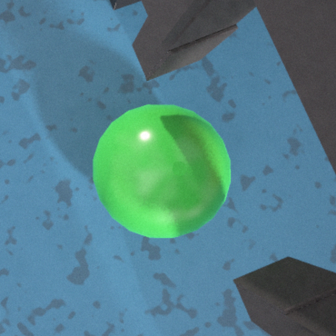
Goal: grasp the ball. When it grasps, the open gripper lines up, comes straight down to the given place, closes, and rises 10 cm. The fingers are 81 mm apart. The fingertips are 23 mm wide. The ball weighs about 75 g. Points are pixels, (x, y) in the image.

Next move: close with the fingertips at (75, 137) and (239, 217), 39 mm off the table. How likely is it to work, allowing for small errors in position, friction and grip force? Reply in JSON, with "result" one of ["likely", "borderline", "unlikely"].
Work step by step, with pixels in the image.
Way in: clear.
The fingers overlap it by 23 mm from their tips.
Width at the pads: 59 mm
Once gripped, the pads press on it about 10° from head-on.
Weight: about 75 g
Center of mass: (158, 170), 4 mm horizontally from the middle of where it's gripped
The pads can hold that.
Answer: {"result": "likely"}
